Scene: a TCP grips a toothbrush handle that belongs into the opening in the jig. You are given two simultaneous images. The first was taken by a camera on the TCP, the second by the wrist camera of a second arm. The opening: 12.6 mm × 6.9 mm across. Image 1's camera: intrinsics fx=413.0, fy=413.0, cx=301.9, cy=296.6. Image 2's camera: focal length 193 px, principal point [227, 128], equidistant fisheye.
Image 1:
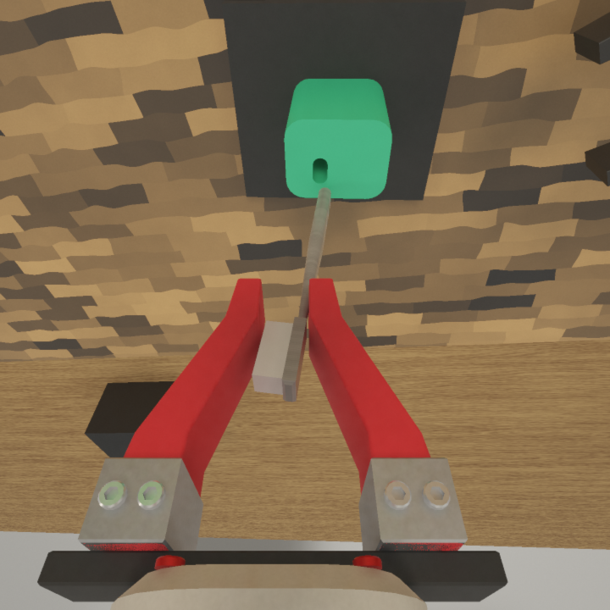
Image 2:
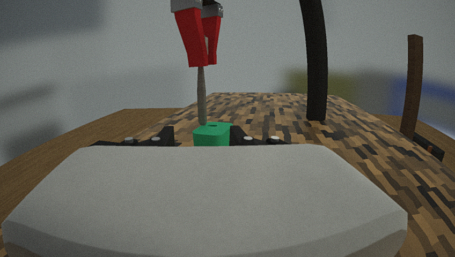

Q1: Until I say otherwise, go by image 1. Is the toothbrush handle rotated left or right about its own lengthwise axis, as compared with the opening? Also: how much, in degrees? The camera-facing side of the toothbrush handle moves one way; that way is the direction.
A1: right, 1 deg
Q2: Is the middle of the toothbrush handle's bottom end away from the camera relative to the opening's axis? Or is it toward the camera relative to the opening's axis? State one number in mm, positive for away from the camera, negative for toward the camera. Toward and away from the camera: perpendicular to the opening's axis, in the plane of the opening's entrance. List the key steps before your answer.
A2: Image 1: leading end at [325, 193], opening at [320, 171]
Image 2: leading end at [202, 125], opening at [212, 125]
Let g be the gap along the axis, d the offset away from image 1's camera, and s the offset to the right in image 1
s ≈ 3.1 mm
In image 1 it looks 10.1 mm out along the axis: 0.47 g + 0.88 d - 0.01 s = 10.1
In image 2 it looks 1.3 mm out along the axis: 0.95 g + 0.14 d - 0.27 s = 1.3
Solving: g = 0.6 mm, d = 11.2 mm
=> 11.2
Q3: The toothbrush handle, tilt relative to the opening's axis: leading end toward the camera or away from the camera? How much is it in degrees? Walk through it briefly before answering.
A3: Leading end at [325, 193]
50 mm back along its center line: [312, 262]
If it were straight, that would be at [322, 262]
The difference has a component of 0.9 px away from the camera
At about 1.96 px/mm, that's 0.9 / 1.96 = 0.5 mm
Its tail end leans asin(0.5 / 50) = 1° that way, so its leading end points toward the camera
=> toward, 1 deg
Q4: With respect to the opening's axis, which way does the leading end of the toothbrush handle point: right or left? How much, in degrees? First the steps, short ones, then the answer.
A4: Leading end at [325, 193]
50 mm back along its center line: [312, 262]
If it were straight, that would be at [322, 262]
The difference has a component of 9.7 px left
At about 2.57 px/mm, that's 9.7 / 2.57 = 3.8 mm
Its tail end leans asin(3.8 / 50) = 4° that way, so its leading end points right
=> right, 4 deg
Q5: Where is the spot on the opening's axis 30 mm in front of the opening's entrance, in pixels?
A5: [317, 207]
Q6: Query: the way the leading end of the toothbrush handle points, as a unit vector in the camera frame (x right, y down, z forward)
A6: [0.14, -0.71, 0.69]
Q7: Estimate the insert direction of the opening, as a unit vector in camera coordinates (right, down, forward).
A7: [0.06, -0.71, 0.70]
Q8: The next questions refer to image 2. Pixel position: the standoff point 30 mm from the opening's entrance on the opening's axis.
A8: [210, 101]
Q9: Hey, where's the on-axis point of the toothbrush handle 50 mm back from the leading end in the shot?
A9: [201, 83]
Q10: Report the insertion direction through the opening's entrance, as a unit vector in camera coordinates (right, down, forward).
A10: [0.04, 0.95, 0.32]
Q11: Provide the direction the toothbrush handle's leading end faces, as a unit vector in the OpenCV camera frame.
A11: [0.02, 0.97, 0.25]
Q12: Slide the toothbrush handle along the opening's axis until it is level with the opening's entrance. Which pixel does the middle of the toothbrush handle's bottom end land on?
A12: [202, 125]
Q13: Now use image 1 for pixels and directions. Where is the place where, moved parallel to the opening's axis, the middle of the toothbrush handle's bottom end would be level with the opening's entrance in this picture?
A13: [325, 193]
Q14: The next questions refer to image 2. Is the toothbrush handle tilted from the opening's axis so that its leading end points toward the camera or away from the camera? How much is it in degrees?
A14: toward, 4 deg
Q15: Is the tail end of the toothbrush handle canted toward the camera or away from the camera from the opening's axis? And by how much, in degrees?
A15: away, 4 deg
